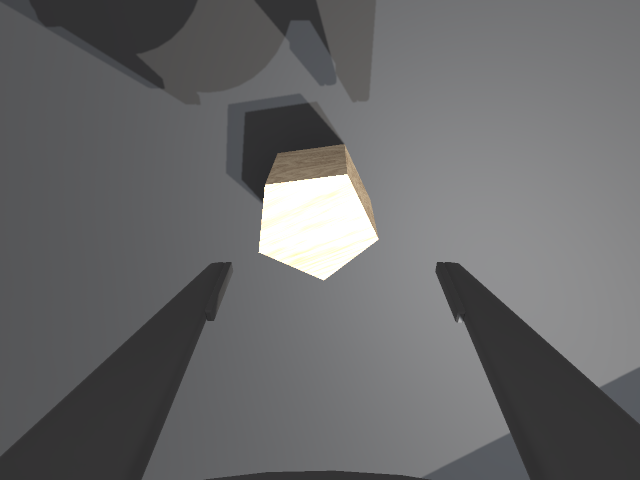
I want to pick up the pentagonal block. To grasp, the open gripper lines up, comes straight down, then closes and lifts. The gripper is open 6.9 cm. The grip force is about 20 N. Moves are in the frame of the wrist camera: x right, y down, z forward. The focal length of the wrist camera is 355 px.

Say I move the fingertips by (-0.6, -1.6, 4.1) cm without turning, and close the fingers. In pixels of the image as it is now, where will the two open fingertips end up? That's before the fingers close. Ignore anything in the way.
(242, 224) and (393, 223)

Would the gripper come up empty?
No.

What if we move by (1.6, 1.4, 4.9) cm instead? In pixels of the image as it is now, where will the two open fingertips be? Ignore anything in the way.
(290, 288) and (434, 288)

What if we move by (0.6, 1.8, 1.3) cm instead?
(256, 311) and (440, 312)

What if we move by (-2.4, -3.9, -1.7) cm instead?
(137, 140) and (371, 137)

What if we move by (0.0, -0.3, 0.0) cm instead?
(232, 257) and (435, 257)

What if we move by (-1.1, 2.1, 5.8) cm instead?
(238, 299) and (375, 300)

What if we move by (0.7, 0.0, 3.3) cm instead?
(267, 260) and (427, 260)

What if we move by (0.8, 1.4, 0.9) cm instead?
(259, 303) and (448, 304)
